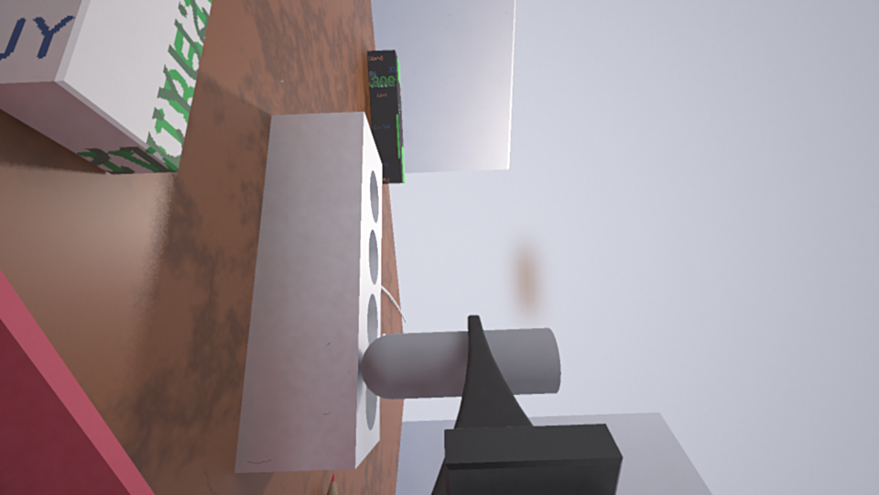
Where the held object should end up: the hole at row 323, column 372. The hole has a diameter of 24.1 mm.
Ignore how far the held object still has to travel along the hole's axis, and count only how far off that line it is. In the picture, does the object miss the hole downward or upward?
It misses downward in the picture.
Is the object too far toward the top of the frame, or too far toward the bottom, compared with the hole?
Too far toward the bottom
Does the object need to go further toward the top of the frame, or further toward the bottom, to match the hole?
Further toward the top
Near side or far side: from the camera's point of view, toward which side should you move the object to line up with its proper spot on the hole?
Far side
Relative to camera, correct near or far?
Far
